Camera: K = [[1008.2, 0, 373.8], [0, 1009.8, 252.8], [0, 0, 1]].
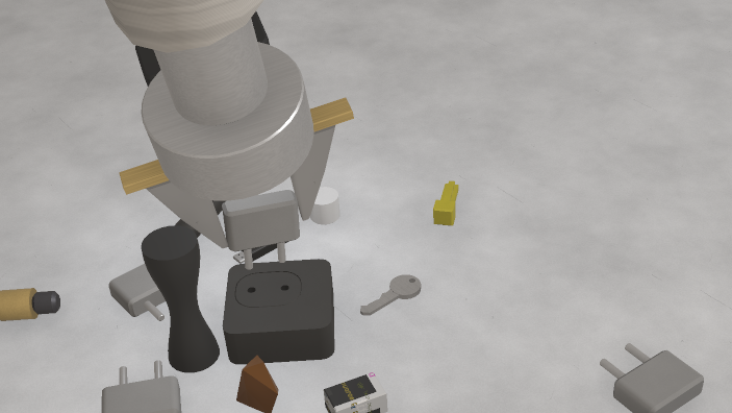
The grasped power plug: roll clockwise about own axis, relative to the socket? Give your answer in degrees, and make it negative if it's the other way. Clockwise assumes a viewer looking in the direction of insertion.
-15
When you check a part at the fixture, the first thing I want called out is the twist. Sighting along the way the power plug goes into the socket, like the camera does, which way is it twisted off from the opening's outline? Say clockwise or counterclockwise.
counterclockwise
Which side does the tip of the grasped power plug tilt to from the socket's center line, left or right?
left
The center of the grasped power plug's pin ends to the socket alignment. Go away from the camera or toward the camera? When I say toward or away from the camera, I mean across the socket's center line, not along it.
toward
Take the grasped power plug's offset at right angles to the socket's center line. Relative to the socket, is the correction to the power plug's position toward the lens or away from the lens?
Toward the lens
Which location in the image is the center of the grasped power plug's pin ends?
(265, 264)
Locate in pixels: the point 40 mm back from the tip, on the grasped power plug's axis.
(260, 207)
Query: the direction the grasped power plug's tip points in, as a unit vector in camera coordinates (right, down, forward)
[0.01, 0.78, 0.63]
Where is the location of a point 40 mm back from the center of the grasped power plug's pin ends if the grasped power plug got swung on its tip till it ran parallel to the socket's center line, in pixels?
(257, 207)
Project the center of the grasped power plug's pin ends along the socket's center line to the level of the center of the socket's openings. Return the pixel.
(268, 281)
